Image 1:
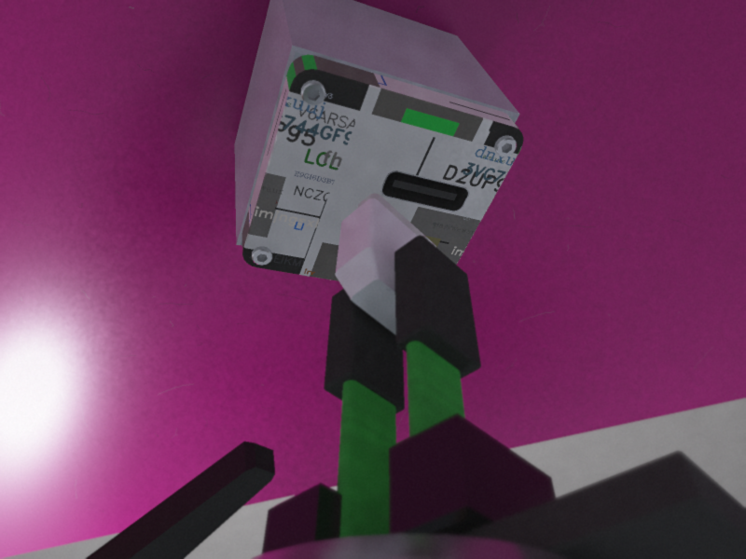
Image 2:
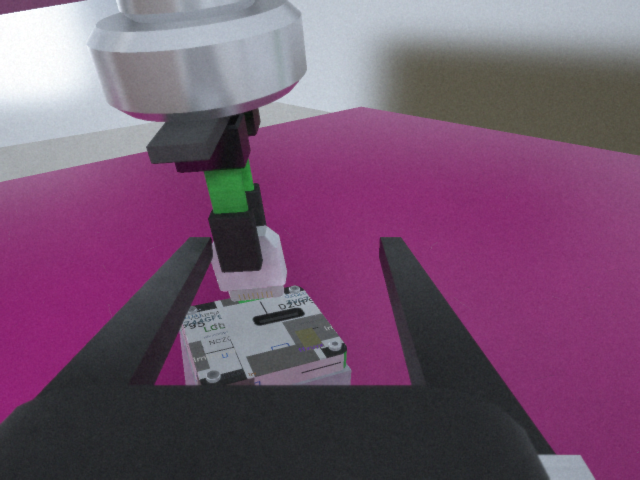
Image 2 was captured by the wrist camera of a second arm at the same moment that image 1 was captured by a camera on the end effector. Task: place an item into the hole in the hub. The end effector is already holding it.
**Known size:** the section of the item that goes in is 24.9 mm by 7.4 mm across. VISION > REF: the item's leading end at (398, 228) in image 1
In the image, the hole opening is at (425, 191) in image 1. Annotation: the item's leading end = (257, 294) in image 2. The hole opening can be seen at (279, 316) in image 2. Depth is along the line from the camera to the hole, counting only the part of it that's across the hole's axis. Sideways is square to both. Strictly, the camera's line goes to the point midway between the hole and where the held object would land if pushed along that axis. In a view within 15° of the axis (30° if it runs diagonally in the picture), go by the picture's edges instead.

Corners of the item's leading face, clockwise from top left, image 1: (353, 207), (374, 189), (440, 248), (419, 264)
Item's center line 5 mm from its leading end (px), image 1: (398, 239)
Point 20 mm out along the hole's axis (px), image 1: (444, 233)
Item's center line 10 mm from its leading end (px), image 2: (253, 277)
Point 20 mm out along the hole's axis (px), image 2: (278, 281)
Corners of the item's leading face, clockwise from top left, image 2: (233, 291), (284, 286), (283, 296), (230, 302)
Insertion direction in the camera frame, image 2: [-0.03, 0.90, 0.43]
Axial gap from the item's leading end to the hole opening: 17.2 mm
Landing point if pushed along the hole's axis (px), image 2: (258, 324)
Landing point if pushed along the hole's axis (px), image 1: (385, 192)

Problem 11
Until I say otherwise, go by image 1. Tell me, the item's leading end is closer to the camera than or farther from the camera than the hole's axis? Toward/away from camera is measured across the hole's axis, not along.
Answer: Closer

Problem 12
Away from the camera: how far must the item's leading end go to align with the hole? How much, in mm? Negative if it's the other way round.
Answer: 5.1

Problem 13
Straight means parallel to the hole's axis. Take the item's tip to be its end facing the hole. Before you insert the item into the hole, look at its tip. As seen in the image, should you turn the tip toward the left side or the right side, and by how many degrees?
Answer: The left side, 10 degrees

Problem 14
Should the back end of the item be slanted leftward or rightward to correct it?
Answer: It should be slanted rightward.

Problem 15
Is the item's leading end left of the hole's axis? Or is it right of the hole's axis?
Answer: Left

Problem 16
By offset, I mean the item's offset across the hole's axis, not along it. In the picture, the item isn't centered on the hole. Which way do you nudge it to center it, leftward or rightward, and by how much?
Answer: Rightward, 10.6 mm

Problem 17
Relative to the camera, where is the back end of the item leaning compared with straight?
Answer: Toward the camera

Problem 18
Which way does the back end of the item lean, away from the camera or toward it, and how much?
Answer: Toward the camera, 6 degrees.

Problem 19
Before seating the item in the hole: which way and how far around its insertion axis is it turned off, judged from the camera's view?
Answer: clockwise 25°

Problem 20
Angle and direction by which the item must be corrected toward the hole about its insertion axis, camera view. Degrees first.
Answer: 25° counterclockwise
